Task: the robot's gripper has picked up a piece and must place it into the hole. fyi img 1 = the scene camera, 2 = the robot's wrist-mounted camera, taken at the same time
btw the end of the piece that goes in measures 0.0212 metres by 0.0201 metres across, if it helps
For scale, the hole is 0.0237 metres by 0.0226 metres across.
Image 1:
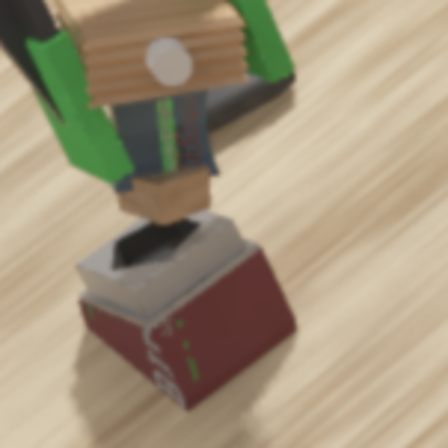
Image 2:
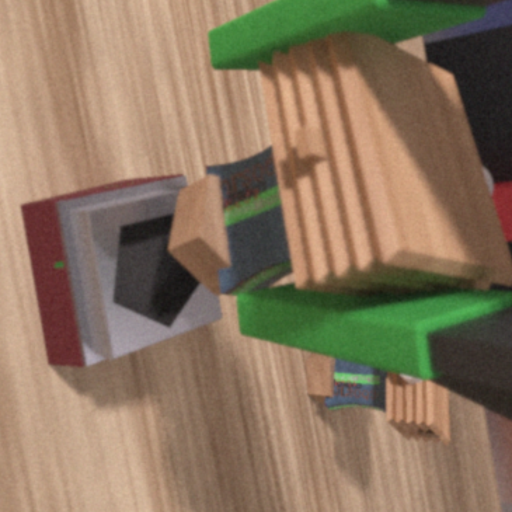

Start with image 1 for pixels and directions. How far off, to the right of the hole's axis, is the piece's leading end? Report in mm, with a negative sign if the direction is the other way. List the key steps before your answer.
Tip at (166, 204), hole at (152, 241)
Gap along the axis ≈ 8.6 mm
Pushed straight in, it lands at (182, 235)
Its miss has a component of 29.1 px to the right
Scale that way ≈ 4.37 px/mm
Offset = 29.1 / 4.37 = 6.7 mm
=> 6.7
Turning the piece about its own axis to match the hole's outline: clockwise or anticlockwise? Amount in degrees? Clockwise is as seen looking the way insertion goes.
Anticlockwise, 19°
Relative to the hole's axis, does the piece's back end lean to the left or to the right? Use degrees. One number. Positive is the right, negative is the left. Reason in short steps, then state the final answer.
Tip at (166, 204)
30 mm back along its center line: (153, 79)
If it were straight, that would be at (111, 90)
The difference has a component of 43.4 px to the right
At about 4.54 px/mm, that's 43.4 / 4.54 = 9.6 mm
Its back end leans asin(9.6 / 30) = 19° that way, so its tip points to the left
=> 19
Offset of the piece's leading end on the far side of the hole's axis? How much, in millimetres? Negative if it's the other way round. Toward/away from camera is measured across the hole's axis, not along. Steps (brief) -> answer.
Image 1: tip at (166, 204), hole at (152, 241)
Image 2: tip at (206, 240), hole at (159, 267)
Let g be the gap along the axis, d the offset away from image 1's camera, and s the offset to the right in image 1
s ≈ 6.7 mm
In image 1 it looks 6.0 mm out along the axis: 0.91 g + 0.42 d = 6.0
In image 2 it looks 8.5 mm out along the axis: 0.56 g - 0.83 d + 0.03 s = 8.5
Solving: g = 8.5 mm, d = -4.2 mm
=> -4.2
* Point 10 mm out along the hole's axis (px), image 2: (189, 271)
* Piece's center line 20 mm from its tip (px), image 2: (284, 208)
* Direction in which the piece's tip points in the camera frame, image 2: [-0.57, 0.37, 0.73]
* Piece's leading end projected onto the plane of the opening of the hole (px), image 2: (181, 238)
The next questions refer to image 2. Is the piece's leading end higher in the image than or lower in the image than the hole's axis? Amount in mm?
Higher, 6.3 mm
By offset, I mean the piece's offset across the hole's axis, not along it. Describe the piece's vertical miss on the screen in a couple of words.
Too far up
